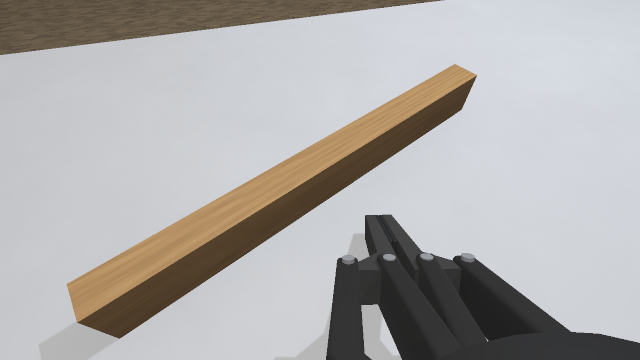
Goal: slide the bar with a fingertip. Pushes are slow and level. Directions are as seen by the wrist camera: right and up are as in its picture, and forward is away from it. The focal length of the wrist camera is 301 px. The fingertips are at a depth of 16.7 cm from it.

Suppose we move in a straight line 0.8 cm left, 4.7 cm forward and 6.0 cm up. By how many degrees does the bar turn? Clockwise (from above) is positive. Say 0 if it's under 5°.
-15
